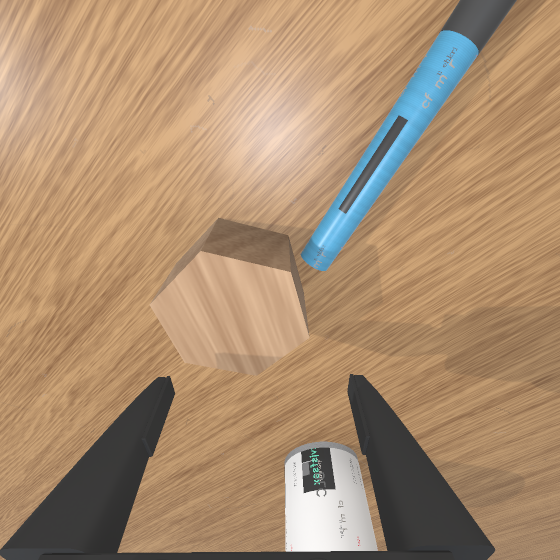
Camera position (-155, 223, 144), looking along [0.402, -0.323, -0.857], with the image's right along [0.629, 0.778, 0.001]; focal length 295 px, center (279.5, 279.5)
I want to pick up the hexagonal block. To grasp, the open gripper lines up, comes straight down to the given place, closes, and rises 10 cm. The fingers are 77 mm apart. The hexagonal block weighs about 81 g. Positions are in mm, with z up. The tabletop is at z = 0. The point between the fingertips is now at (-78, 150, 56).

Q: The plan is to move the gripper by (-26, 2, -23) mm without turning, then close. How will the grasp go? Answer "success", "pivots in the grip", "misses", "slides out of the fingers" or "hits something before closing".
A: success

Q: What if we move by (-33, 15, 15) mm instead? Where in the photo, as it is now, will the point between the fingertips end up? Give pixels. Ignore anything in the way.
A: (226, 348)

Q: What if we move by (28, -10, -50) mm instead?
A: (281, 348)
